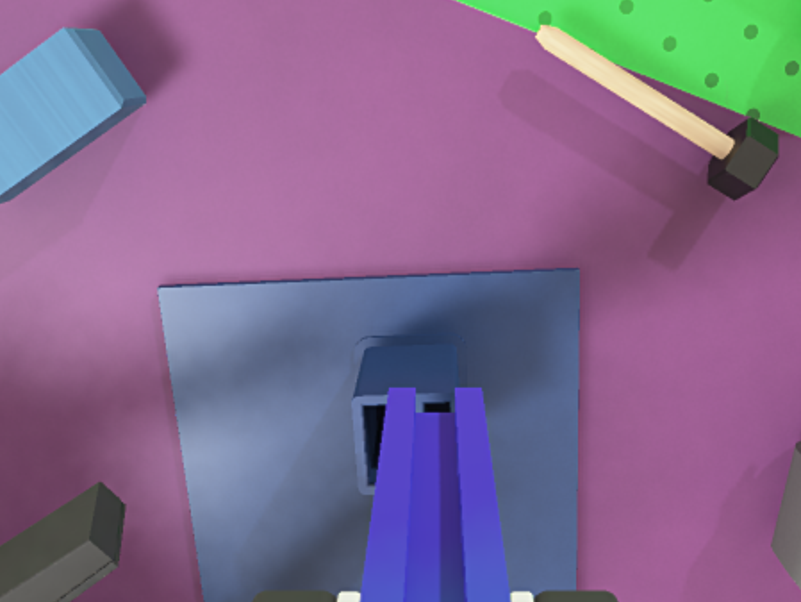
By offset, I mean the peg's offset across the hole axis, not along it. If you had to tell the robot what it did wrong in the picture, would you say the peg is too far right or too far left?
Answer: I'd say it's too far right.

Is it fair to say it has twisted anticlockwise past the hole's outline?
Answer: No

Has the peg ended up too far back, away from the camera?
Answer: No

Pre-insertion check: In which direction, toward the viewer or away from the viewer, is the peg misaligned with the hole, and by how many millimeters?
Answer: Toward the viewer, 7.3 mm
